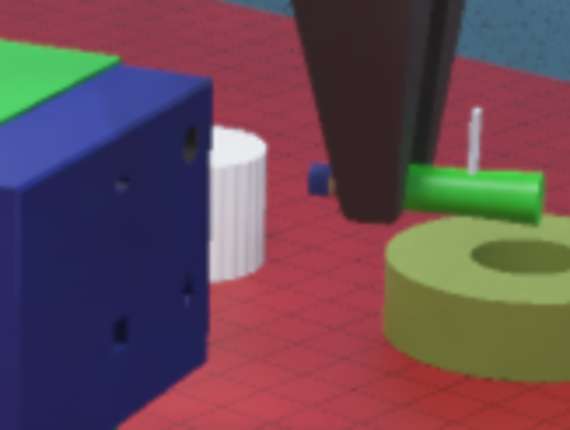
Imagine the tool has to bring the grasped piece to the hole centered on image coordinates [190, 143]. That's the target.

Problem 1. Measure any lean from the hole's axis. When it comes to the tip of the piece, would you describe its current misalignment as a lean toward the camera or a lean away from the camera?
Toward

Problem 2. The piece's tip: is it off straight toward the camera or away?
Toward, by 10°.

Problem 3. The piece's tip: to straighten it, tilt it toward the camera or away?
Away, by 10°.

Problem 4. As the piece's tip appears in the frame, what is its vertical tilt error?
Tip tilted down

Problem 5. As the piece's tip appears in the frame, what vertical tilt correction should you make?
Tip tilted up

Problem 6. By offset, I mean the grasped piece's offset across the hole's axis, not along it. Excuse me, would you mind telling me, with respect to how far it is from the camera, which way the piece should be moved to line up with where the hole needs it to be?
Farther from the camera

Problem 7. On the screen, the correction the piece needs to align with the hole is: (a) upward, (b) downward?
(a) upward
